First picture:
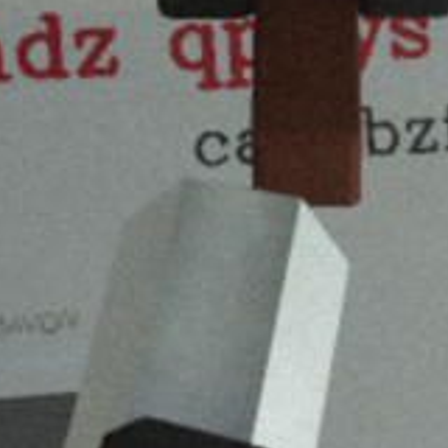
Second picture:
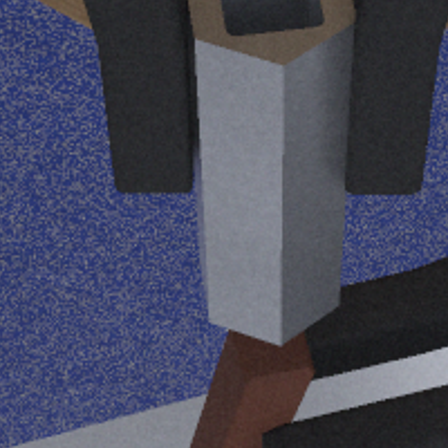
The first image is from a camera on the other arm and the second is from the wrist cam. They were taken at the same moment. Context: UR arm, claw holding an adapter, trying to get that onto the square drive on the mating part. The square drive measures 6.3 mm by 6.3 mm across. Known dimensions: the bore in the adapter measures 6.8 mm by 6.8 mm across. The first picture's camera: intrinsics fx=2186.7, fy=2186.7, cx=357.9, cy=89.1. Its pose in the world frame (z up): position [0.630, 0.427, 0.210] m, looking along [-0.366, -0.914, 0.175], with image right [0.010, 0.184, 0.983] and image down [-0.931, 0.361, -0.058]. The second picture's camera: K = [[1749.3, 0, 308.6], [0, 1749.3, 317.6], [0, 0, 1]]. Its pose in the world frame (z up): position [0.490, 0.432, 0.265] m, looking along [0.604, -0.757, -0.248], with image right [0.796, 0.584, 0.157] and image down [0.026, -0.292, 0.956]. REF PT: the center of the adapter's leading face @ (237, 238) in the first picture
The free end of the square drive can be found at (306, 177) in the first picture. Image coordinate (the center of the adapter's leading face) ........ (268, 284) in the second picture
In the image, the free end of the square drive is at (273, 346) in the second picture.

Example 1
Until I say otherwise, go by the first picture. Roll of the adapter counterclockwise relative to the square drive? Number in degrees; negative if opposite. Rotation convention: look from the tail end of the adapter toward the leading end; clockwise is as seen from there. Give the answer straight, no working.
-6
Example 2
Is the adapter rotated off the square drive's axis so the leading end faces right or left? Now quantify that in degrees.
right, 9°
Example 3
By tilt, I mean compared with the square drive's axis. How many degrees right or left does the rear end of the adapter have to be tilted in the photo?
9° right.
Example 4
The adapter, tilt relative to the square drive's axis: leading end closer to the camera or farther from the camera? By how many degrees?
closer, 7°
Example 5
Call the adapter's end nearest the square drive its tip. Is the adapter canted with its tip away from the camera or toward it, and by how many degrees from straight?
Tip toward the camera, 7°
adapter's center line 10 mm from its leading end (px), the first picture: (202, 393)
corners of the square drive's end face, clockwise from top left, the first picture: (259, 146), (353, 146), (352, 207), (261, 208)
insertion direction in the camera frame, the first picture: [-0.02, -0.72, 0.70]
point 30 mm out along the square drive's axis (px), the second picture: (339, 180)
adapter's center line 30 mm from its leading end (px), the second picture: (268, 54)
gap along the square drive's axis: 4.4 mm
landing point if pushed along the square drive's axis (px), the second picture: (261, 306)
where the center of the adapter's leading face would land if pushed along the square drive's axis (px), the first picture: (238, 179)
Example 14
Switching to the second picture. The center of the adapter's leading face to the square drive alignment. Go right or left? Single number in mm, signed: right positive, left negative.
2.3
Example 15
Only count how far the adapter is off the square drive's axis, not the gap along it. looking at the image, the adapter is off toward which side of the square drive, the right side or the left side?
the left side
